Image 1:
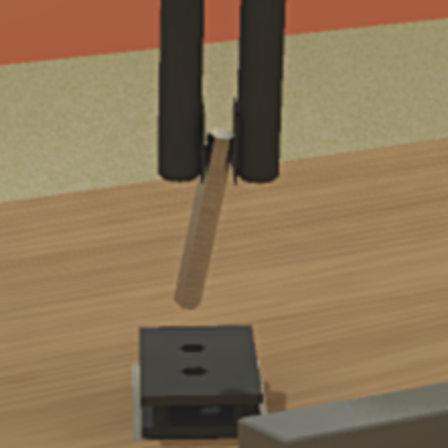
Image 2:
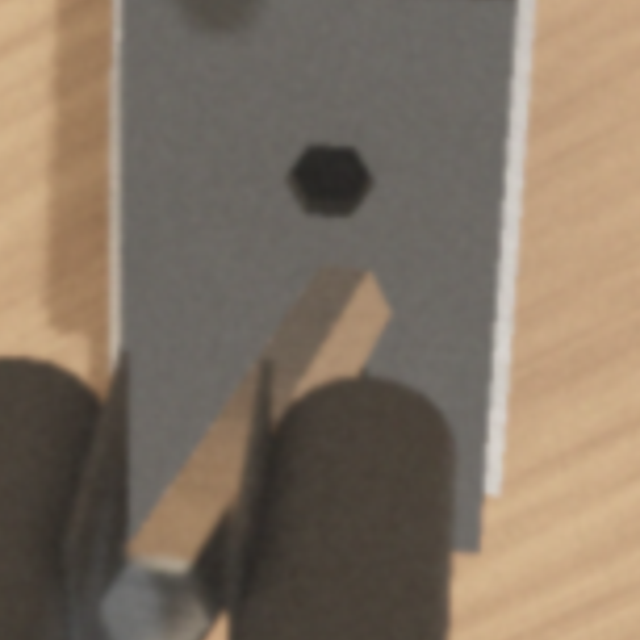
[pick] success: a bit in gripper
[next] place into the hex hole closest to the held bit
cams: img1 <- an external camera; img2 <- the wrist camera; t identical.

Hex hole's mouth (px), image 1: (194, 371)
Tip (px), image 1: (186, 303)
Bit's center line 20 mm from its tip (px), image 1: (200, 237)
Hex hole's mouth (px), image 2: (329, 181)
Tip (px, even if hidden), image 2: (344, 305)
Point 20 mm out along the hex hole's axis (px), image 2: (318, 311)
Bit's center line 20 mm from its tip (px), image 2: (281, 407)
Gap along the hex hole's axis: 19.0 mm
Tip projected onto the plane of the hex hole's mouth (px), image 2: (352, 182)
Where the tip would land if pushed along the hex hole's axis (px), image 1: (187, 371)
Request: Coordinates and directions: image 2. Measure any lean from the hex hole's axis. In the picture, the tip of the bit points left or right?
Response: right
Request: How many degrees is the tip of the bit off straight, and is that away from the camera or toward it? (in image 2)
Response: 11°, away from the camera
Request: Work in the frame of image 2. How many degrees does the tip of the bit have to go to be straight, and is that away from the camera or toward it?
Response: 11°, toward the camera
